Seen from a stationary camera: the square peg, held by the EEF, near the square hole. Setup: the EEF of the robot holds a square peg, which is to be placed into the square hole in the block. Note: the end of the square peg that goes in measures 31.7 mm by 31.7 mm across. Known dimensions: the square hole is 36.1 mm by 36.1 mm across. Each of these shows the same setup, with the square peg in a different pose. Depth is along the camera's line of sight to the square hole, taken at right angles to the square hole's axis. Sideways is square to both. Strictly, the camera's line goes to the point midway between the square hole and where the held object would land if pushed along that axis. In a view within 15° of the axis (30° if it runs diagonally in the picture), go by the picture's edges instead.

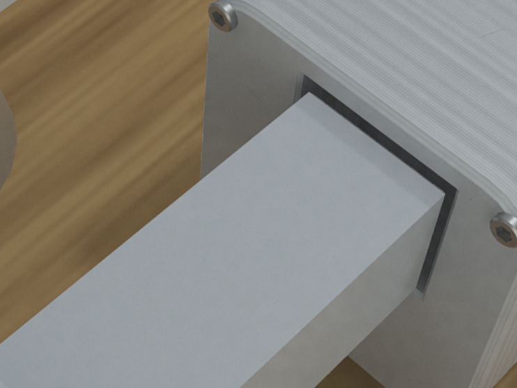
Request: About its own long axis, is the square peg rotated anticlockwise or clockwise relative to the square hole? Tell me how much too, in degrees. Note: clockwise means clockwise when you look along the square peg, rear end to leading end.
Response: 0.0 degrees
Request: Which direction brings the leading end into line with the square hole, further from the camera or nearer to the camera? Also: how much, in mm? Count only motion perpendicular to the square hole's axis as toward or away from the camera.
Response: 2.1 mm further
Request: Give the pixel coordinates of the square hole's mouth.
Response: (362, 189)
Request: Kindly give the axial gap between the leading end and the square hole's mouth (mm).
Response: 0.8

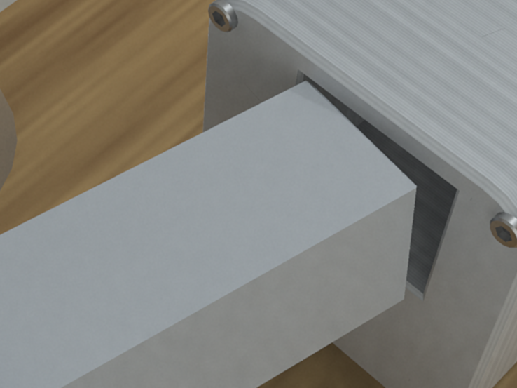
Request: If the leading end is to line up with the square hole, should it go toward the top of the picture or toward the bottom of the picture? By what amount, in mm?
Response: 0.4 mm down
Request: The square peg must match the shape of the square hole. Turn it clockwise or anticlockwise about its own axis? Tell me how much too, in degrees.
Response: 7.4 degrees clockwise
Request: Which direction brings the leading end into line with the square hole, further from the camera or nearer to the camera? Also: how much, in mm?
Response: 5.1 mm further
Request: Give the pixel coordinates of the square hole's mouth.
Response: (362, 189)
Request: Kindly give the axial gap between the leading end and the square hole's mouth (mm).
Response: 3.6

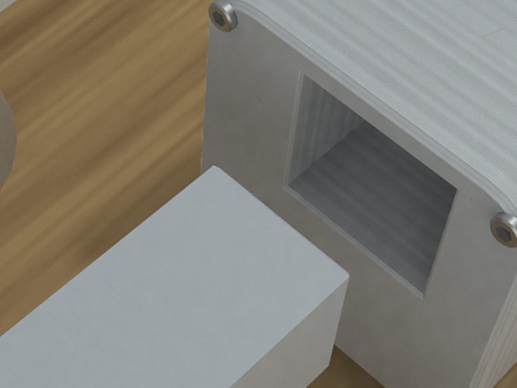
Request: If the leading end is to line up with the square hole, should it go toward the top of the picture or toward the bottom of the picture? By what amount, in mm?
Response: 0.0 mm
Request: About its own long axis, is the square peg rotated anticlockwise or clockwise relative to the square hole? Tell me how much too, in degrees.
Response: 0.0 degrees
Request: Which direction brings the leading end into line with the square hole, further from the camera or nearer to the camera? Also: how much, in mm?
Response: 0.0 mm
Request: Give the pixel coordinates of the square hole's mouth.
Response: (362, 189)
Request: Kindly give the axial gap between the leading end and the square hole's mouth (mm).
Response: 24.3

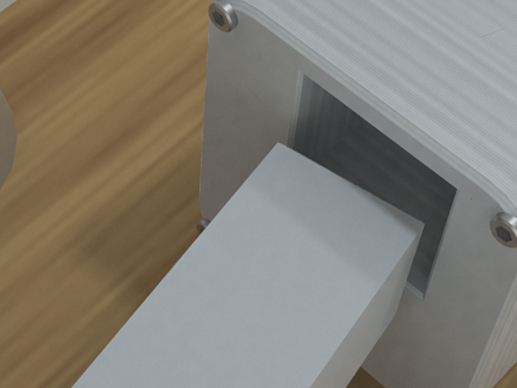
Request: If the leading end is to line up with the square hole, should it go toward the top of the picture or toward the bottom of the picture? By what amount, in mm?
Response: 2.9 mm up
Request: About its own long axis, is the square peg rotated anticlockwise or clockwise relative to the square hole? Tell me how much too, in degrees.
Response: 0.0 degrees
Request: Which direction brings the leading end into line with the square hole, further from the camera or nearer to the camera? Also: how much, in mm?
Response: 10.5 mm nearer
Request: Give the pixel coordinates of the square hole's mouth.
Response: (362, 189)
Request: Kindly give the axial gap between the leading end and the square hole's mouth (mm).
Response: 3.5
